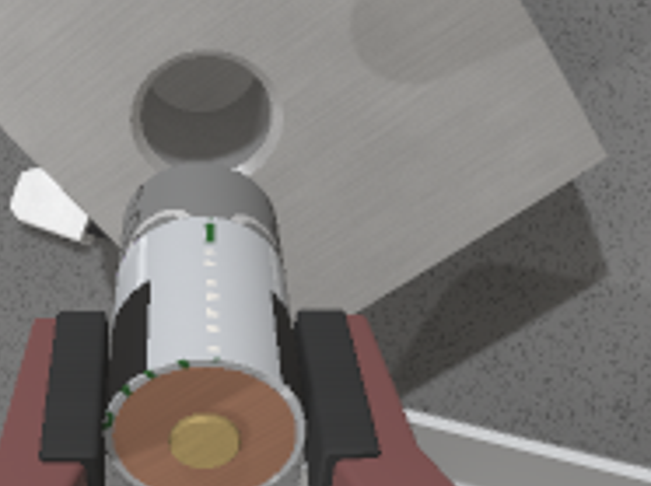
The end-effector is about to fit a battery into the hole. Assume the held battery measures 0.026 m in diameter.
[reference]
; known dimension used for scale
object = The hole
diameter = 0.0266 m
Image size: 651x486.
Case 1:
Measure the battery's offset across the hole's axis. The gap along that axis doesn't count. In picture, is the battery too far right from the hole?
No
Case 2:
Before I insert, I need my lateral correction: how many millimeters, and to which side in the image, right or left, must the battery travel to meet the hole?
2.9 mm, right
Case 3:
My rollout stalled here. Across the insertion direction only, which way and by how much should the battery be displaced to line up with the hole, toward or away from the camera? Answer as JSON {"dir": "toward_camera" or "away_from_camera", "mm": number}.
{"dir": "toward_camera", "mm": 2.1}
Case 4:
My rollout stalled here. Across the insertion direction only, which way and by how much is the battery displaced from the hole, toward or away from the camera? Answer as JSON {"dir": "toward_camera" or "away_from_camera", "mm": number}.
{"dir": "away_from_camera", "mm": 2.1}
